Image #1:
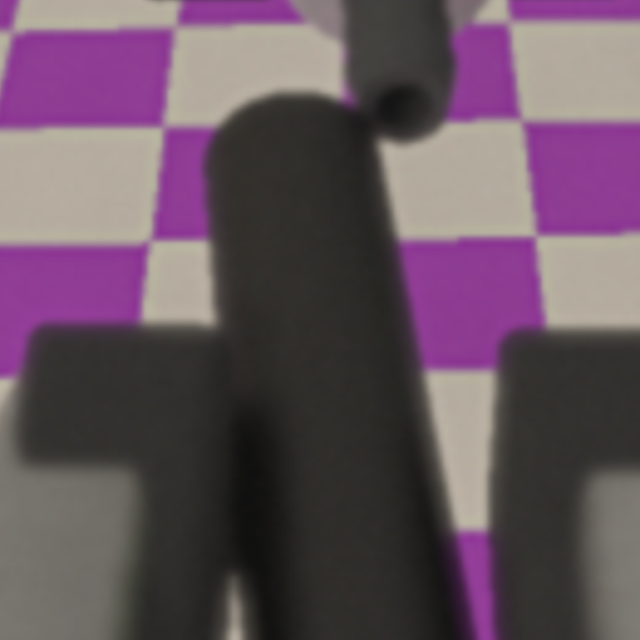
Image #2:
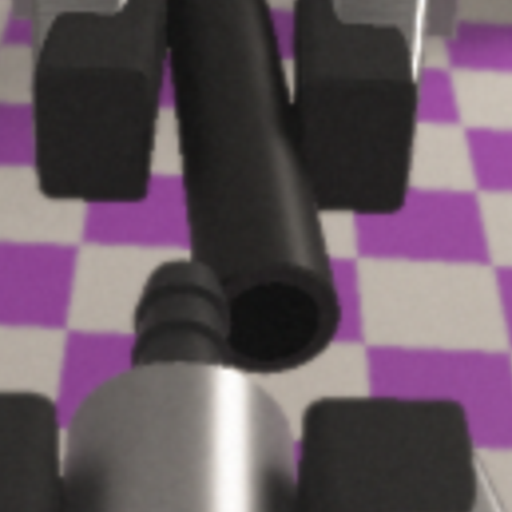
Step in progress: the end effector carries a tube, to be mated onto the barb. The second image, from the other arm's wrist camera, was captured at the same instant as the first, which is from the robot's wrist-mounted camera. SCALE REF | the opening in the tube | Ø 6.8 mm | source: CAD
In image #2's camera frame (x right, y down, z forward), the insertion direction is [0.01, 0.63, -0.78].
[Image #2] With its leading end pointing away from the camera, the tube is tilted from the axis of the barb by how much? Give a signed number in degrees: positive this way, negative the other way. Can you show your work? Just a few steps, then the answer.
Leading end at (270, 322)
30 mm back along its center line: (232, 99)
If it were straight, that would be at (258, 97)
The difference has a component of 0.6 px further from the camera
At about 10.27 px/mm, that's 0.6 / 10.27 = 0.1 mm
Its tail end leans asin(0.1 / 30) = 0° that way
Answer: 0
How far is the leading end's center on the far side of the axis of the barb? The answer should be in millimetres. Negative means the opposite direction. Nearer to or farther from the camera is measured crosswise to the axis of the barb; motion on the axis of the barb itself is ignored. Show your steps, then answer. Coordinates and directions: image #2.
Image #2: leading end at (270, 322), barb at (182, 289)
Image #1: leading end at (292, 160), barb at (404, 107)
Let g be the gap along the axis, d the offset away from image #2's camera, and s the offset to the right in image #2
s ≈ 5.9 mm
In image #2 it looks -2.2 mm out along the axis: 0.61 g - 0.79 d + 0.04 s = -2.2
In image #1 it looks 2.3 mm out along the axis: 0.58 g + 0.81 d - 0.12 s = 2.3
Solving: g = 0.4 mm, d = 3.4 mm
Answer: 3.4
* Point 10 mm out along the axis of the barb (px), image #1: (414, 223)
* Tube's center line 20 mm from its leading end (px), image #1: (327, 419)
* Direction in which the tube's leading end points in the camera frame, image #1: [-0.14, -0.64, 0.76]
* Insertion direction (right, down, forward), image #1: [-0.07, -0.64, 0.77]
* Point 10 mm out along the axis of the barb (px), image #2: (183, 203)
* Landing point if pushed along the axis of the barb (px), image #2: (271, 326)
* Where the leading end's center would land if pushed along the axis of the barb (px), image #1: (291, 155)
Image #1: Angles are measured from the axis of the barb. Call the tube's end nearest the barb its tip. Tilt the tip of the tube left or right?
Right
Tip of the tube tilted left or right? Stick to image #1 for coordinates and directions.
Left
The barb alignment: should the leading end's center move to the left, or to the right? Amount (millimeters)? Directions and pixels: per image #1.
Right, 6.2 mm
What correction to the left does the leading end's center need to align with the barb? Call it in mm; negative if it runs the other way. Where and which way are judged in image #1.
-6.2
